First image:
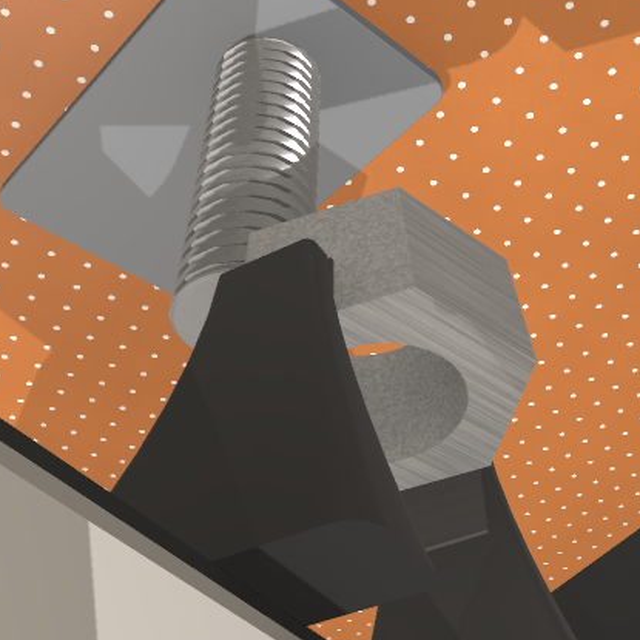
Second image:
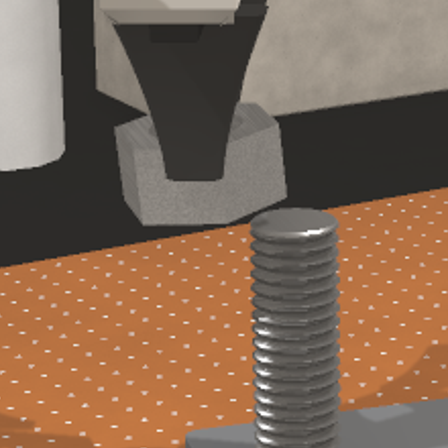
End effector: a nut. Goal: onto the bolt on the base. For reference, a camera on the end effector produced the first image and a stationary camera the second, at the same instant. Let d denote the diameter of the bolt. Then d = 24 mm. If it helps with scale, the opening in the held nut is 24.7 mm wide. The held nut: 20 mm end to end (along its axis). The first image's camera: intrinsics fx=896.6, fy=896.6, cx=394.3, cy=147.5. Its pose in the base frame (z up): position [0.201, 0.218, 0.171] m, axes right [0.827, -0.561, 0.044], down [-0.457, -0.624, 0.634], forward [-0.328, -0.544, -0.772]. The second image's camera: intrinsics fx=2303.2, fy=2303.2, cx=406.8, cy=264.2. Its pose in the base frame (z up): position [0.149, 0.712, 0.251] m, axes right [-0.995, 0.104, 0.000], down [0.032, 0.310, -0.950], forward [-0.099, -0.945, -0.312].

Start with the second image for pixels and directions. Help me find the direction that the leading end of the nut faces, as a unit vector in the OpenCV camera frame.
[0.08, 0.93, 0.35]
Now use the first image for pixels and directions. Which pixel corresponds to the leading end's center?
x=366, y=299
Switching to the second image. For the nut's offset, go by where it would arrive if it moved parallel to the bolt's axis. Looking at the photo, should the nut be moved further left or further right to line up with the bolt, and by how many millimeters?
Further right, 23.2 mm
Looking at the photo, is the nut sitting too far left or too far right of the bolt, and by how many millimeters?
Too far left, 23.2 mm
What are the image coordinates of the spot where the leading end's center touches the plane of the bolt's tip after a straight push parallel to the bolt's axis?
x=205, y=219
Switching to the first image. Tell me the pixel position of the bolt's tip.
x=240, y=322
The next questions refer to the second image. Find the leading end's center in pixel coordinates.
x=205, y=199
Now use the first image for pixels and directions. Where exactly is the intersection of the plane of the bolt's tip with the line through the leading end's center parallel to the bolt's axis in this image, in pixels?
x=365, y=273
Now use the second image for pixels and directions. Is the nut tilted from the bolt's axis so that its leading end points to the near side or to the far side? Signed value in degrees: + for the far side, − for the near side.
2
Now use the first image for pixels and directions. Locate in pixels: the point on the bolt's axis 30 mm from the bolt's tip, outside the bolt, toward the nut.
x=221, y=491
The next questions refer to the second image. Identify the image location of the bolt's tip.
x=294, y=220
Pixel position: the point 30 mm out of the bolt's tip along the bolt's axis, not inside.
x=292, y=109
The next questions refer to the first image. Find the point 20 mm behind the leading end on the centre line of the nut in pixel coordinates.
x=377, y=404
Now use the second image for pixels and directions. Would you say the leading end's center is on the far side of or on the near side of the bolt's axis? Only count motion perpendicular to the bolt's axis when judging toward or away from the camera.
far side
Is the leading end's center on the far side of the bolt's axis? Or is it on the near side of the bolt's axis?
far side
